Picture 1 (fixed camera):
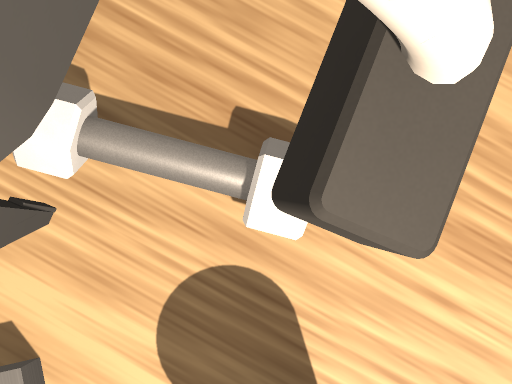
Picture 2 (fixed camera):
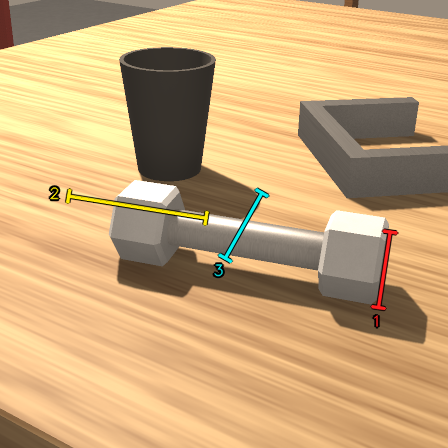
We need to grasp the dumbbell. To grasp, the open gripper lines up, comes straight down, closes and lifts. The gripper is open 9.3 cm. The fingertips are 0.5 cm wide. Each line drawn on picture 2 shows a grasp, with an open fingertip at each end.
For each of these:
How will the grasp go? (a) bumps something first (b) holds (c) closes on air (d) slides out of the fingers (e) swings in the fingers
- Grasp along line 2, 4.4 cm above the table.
c
